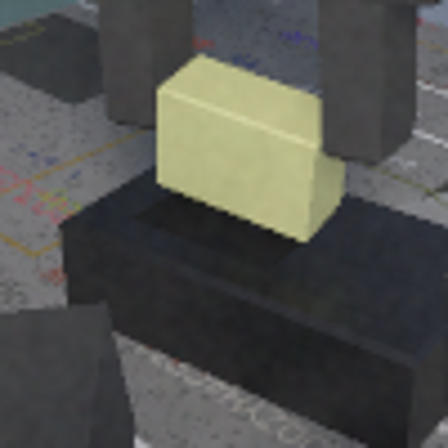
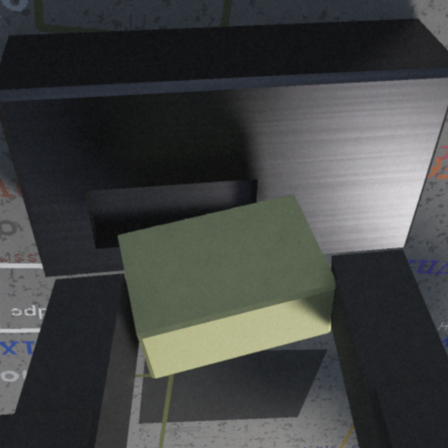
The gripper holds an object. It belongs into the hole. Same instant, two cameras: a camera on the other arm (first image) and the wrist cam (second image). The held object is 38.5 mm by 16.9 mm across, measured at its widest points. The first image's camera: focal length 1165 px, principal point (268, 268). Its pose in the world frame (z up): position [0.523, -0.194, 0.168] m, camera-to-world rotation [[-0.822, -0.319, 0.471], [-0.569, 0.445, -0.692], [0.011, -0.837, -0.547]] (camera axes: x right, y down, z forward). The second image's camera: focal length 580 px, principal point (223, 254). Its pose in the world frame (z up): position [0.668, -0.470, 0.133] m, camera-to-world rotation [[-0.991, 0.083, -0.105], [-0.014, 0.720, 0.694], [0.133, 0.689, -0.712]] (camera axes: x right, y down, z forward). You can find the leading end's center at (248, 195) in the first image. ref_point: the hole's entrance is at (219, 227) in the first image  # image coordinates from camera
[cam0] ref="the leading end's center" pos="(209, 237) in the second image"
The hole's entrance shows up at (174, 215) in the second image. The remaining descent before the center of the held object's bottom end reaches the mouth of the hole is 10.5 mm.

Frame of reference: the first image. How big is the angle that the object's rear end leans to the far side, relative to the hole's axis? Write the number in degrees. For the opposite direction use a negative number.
-9
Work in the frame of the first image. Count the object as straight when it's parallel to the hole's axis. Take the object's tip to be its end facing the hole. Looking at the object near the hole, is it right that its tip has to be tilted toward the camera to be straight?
Yes
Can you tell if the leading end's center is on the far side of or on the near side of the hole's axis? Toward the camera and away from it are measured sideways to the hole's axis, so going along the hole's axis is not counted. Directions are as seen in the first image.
Near side
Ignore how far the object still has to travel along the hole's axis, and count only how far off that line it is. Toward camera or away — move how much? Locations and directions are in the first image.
3 mm away from the camera.
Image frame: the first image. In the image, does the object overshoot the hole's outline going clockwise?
No.
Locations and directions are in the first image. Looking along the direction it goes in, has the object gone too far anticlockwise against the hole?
Yes
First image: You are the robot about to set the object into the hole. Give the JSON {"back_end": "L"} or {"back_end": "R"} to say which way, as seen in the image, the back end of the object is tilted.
{"back_end": "R"}
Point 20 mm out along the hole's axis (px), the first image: (218, 151)
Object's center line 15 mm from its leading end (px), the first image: (251, 141)
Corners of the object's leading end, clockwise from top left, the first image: (161, 184), (197, 151), (335, 205), (304, 242)
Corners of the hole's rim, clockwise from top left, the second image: (84, 191), (258, 179), (254, 236), (95, 249)
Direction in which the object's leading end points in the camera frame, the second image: [-0.25, -0.74, 0.62]
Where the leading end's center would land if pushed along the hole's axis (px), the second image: (204, 208)
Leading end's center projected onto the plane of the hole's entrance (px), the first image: (248, 234)
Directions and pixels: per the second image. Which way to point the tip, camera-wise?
Away from the camera.
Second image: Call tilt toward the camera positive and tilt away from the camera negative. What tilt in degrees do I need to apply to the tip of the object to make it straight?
-6°
